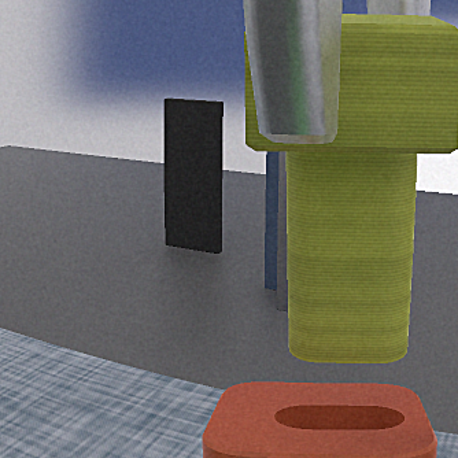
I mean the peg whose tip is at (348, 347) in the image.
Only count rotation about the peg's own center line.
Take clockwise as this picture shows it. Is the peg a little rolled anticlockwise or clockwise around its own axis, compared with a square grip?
anticlockwise
